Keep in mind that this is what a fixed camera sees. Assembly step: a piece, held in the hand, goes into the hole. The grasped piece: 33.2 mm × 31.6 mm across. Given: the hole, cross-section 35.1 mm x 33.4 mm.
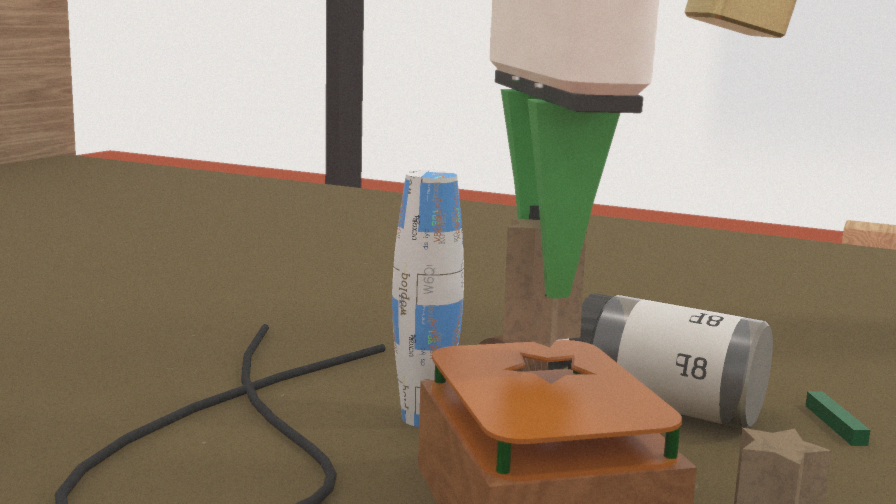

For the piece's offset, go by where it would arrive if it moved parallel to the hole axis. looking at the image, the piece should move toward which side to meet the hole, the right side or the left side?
the right side
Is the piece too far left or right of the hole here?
left
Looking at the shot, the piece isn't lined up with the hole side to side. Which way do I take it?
Right
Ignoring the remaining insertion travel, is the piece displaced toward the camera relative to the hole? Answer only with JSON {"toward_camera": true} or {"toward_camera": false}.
{"toward_camera": false}
